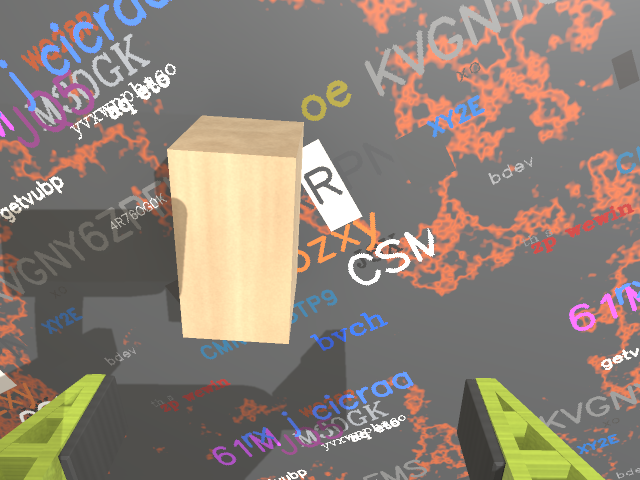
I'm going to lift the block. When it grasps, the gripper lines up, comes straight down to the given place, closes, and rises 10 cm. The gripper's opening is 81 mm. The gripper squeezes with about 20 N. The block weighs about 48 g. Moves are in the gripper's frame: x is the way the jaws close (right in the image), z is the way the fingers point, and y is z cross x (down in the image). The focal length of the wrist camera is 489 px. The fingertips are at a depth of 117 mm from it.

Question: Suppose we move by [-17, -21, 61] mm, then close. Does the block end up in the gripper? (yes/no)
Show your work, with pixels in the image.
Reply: Open fingertips: [131, 218] and [374, 218]
Their height above the table: 14 mm
Way in: clear.
The fingers overlap it by 24 mm from their tips.
Width at the pads: 34 mm
Once gripped, the pads press on it head-on.
Weight: about 48 g
Center of mass: [244, 227], 2 mm horizontally from the middle of where it's gripped
The pads can hold that.
Answer: yes

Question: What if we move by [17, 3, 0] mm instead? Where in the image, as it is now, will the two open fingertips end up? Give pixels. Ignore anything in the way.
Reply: [193, 411] and [529, 415]

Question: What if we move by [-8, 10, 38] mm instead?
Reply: [150, 335] and [404, 337]

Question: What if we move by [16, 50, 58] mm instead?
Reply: [244, 385] and [451, 387]

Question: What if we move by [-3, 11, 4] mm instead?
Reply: [123, 422] and [438, 426]

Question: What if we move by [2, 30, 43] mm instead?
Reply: [193, 371] and [427, 373]

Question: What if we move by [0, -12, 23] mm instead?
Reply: [148, 305] and [448, 307]
